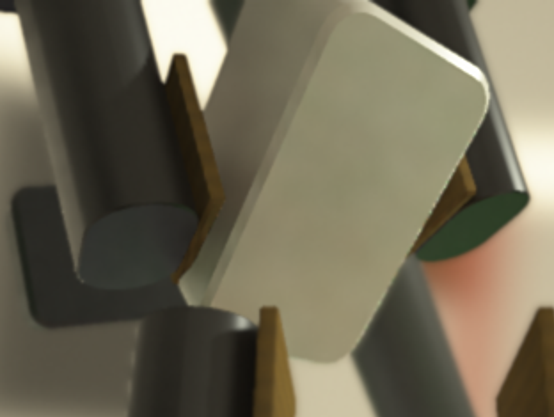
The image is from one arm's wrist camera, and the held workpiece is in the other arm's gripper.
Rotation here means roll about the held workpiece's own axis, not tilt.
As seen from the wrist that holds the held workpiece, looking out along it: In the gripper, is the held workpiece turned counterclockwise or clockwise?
counterclockwise

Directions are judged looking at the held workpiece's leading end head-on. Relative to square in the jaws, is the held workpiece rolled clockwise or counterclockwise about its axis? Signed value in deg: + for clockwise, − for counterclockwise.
19.7

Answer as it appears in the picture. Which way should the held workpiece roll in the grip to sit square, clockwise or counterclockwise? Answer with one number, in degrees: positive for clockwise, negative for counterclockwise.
-19.7
